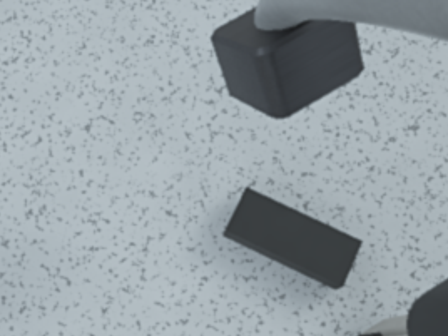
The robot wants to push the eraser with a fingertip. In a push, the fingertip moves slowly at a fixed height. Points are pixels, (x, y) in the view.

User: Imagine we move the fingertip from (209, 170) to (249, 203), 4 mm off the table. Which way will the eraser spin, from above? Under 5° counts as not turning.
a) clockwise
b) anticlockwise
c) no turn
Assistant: c
